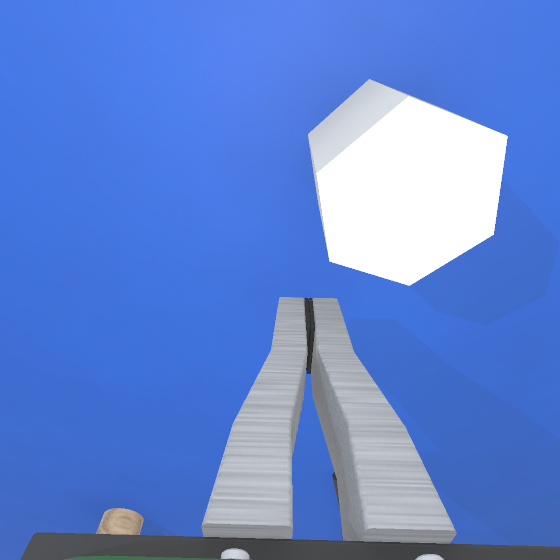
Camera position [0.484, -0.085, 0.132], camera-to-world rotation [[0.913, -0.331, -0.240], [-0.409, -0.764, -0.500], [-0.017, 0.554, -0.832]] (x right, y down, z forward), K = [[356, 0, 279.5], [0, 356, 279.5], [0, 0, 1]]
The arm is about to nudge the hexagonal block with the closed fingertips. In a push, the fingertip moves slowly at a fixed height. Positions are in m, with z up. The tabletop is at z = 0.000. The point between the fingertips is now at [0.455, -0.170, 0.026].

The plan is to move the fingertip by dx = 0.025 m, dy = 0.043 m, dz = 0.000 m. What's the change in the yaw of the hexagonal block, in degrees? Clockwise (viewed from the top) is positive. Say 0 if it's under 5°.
24

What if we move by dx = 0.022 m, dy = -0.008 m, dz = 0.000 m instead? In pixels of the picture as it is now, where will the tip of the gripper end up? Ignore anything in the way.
[367, 318]

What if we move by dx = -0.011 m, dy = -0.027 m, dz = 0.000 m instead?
[306, 374]
